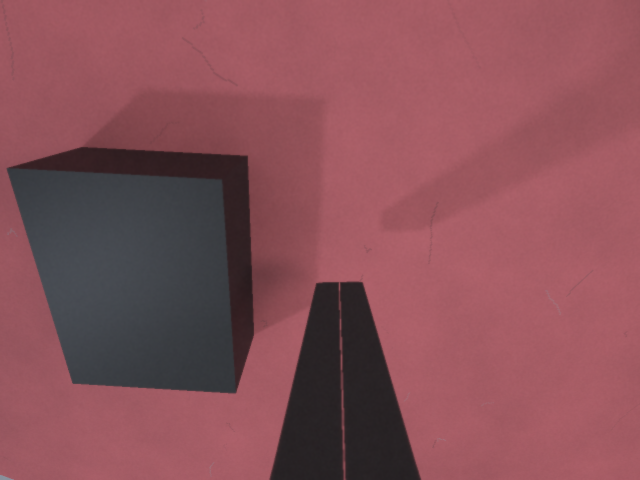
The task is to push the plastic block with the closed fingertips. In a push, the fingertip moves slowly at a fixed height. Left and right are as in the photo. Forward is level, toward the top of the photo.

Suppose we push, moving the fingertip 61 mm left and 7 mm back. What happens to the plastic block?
It slides, and turns clockwise by about 20° (seen from above).

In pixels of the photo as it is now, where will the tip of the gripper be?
(130, 308)

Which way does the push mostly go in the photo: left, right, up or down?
left

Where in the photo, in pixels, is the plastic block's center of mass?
(159, 270)
